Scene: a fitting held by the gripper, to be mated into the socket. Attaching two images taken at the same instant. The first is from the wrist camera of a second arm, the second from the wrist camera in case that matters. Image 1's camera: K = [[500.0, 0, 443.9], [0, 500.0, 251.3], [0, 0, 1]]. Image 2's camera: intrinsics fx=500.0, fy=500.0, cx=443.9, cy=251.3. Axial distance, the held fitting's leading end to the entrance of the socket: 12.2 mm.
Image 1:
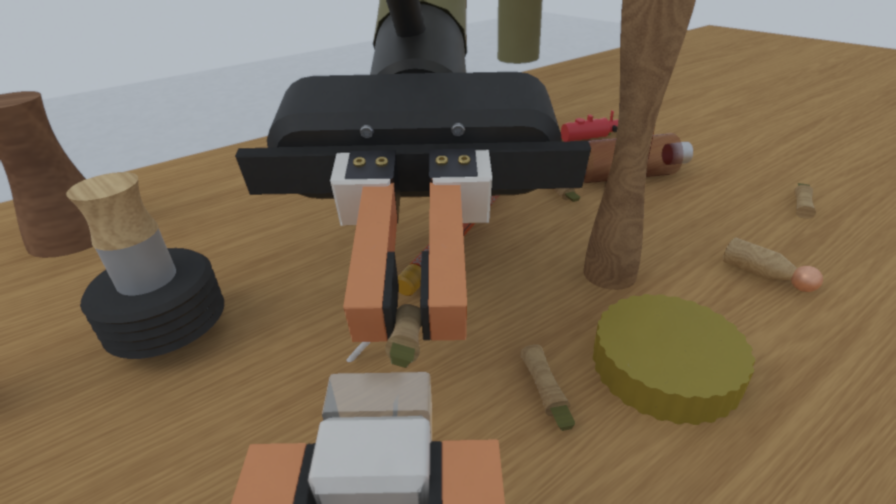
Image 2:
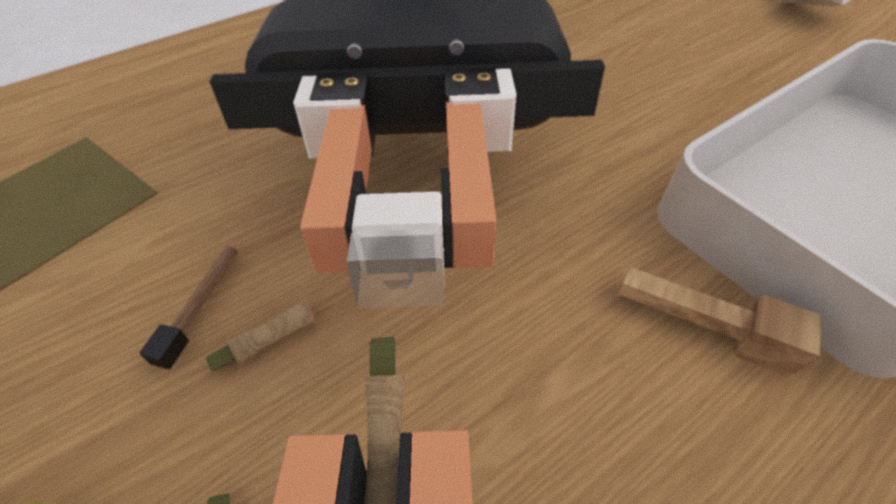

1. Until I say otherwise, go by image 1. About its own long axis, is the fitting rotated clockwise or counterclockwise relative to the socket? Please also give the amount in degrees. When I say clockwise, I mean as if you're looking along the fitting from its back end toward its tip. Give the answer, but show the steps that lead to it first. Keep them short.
Across its tip, its midline runs from [389, 359] to [409, 365]
Matched to the socket, that would run from [389, 362] to [410, 362]
So it's rolled about 19° counterclockwise
Answer: Counterclockwise, 19 degrees
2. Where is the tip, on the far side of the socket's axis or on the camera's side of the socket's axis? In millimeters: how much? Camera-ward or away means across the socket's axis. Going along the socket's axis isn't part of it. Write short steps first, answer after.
Image 1: tip at [399, 362], socket at [383, 397]
Image 2: tip at [384, 337], socket at [398, 284]
Let g be the gap along the axis, d the offset away from image 1's camera, and s the offset to the right in image 1
s ≈ 3.1 mm
In image 1 it looks 8.4 mm out along the axis: 0.82 g - 0.58 d + 0.01 s = 8.4
In image 2 it looks 11.7 mm out along the axis: 0.77 g + 0.61 d + 0.17 s = 11.7
Solving: g = 12.2 mm, d = 2.9 mm
Answer: Far side, 2.9 mm
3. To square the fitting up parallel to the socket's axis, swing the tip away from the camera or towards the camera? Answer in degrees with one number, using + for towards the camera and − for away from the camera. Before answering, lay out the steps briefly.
Tip at [399, 362]
30 mm back along its center line: [408, 321]
If it were straight, that would be at [406, 279]
The difference has a component of 33.7 px away from the camera
At about 2.45 px/mm, that's 33.7 / 2.45 = 13.8 mm
Its back end leans asin(13.8 / 30) = 27° that way, so its tip points towards the camera
Answer: -27
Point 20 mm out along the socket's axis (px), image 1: [390, 329]
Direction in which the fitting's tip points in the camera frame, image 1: [0.00, 0.19, -0.98]
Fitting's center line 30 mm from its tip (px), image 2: [384, 488]
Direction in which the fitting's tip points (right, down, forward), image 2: [-0.03, -0.96, 0.27]
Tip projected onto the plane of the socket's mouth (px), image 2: [388, 293]
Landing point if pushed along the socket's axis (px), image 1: [396, 406]
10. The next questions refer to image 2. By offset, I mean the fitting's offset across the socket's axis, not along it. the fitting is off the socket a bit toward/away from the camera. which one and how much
away, 3.5 mm
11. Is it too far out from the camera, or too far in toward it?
Too far out from the camera, 3.5 mm.
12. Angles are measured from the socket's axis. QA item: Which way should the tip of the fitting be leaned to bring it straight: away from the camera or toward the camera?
The tip should be leaned 27° away from the camera.
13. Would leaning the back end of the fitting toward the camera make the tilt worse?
No
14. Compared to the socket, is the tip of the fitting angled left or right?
Left.
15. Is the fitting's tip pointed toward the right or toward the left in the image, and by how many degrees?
Toward the left, 4°
